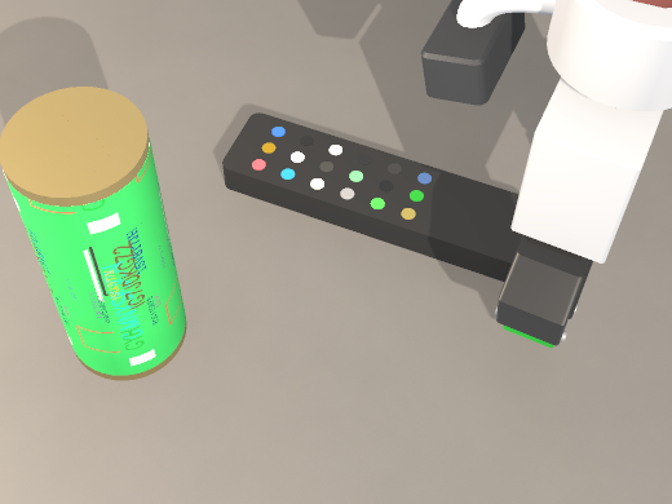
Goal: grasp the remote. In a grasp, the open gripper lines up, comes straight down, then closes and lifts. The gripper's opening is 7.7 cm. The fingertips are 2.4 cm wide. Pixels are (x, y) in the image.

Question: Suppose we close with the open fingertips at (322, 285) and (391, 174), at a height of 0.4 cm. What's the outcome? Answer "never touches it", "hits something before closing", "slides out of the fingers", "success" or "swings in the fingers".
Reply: hits something before closing
